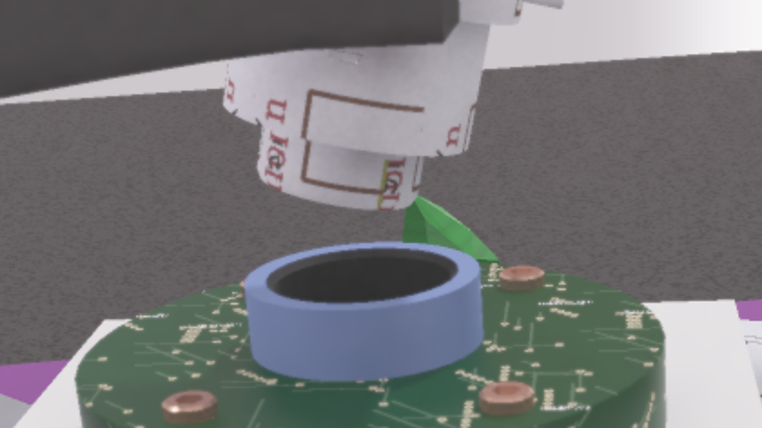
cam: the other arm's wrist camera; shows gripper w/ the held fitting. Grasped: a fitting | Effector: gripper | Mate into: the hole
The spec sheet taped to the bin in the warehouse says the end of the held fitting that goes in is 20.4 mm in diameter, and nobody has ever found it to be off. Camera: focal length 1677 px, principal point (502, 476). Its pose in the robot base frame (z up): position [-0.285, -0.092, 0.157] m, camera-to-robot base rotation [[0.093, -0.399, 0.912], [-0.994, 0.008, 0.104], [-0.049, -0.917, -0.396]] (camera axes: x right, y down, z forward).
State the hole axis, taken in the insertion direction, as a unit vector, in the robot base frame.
[0.00, 0.00, -1.00]
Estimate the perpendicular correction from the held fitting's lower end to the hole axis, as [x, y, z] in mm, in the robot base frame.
[3.0, -1.8, 0.0]
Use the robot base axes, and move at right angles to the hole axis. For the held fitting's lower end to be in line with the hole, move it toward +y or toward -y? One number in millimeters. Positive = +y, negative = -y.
-1.8
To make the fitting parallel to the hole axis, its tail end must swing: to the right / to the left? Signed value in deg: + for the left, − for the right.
14
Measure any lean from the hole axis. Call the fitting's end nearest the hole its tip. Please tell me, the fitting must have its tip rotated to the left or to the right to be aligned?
To the right.
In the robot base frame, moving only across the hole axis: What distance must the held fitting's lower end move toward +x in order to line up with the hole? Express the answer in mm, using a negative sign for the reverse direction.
3.0
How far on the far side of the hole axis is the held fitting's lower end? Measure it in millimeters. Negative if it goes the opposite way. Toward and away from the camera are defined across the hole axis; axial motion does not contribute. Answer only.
-2.5
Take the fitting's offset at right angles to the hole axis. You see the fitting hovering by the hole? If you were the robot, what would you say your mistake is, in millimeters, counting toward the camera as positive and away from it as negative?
+2.5 mm
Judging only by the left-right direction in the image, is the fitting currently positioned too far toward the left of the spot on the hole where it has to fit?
Yes
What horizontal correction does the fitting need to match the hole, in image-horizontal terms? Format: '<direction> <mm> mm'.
right 2.3 mm
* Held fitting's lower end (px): (336, 188)
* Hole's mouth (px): (362, 274)
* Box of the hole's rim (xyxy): [273, 249, 450, 301]
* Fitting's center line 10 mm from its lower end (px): (349, 109)
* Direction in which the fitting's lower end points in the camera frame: [-0.19, 0.91, 0.36]
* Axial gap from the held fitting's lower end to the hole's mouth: 12.2 mm
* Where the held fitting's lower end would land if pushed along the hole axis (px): (344, 281)
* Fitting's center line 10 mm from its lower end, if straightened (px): (329, 108)
